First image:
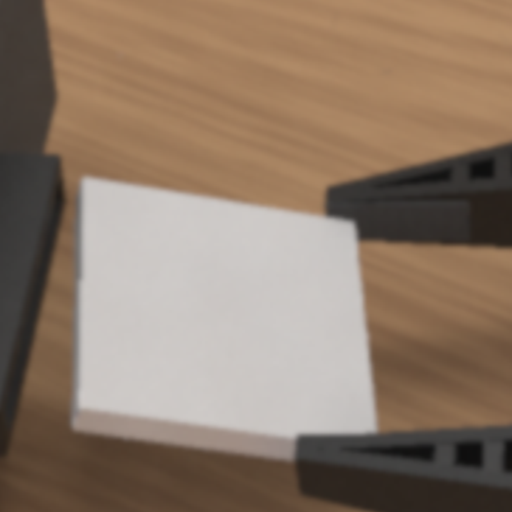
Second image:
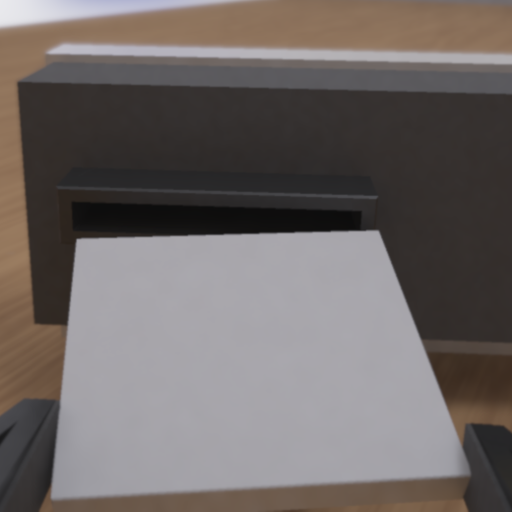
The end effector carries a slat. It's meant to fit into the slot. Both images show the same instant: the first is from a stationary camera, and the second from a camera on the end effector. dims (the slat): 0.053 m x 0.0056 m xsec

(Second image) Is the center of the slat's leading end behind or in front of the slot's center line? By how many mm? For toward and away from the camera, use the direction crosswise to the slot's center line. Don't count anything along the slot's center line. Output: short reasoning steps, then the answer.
The second image: leading end at (229, 246), slot at (215, 221)
The first image: leading end at (77, 297), slot at (35, 299)
Let g be the gap along the axis, d the offset away from the second image's camera, and s the offset to the right in the second image
s ≈ 3.3 mm
In the second image it looks 3.9 mm out along the axis: 0.34 g + 0.94 d - 0.03 s = 3.9
In the first image it looks 6.9 mm out along the axis: 0.98 g + 0.12 d + 0.15 s = 6.9
Solving: g = 6.3 mm, d = 2.0 mm
Answer: 2.0 mm behind

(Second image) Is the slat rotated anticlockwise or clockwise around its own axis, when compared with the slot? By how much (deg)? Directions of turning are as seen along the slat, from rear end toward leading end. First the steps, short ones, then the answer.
Across its leading end, its midline runs from (78, 250) to (375, 242)
Matched to the slot, that would run from (78, 252) to (376, 240)
So it's rolled about 1° clockwise
Answer: 1° clockwise

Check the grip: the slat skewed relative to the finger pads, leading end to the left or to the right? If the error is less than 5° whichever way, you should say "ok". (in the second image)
Left

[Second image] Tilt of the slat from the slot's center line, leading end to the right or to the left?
Left

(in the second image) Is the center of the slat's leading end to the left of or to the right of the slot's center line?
Right

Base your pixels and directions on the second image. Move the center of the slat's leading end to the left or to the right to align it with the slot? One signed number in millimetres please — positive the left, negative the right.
3.3

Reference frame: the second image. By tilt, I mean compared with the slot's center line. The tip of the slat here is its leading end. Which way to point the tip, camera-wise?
Away from the camera.

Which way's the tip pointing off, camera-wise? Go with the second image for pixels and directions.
Toward the camera.

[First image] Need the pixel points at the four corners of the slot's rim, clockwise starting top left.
(60, 176), (63, 200), (8, 433), (4, 409)

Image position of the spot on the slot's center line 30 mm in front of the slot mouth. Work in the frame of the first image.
(214, 306)

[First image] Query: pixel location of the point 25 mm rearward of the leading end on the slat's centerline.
(221, 319)

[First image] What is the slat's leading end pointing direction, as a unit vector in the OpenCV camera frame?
[-0.95, -0.18, -0.24]

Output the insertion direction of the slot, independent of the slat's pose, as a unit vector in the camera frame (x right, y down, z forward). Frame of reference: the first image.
[-1.00, -0.03, 0.08]

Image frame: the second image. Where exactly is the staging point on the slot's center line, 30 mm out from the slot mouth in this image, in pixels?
(201, 288)

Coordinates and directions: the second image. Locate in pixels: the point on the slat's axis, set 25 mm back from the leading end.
(244, 351)

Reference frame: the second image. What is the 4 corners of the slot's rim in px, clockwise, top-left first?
(71, 201), (362, 210), (359, 240), (72, 231)

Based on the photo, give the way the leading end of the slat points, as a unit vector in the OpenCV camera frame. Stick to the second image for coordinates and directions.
[-0.09, -0.61, 0.79]

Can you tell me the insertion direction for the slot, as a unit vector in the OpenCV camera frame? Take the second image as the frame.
[0.05, -0.33, 0.94]

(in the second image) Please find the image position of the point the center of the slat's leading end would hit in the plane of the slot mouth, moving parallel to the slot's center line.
(231, 234)

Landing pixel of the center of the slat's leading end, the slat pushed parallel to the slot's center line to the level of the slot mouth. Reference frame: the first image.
(40, 296)

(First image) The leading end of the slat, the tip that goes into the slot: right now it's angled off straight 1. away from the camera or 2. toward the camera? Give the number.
2

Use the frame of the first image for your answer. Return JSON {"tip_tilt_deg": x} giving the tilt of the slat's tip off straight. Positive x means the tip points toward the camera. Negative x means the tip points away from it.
{"tip_tilt_deg": 19}
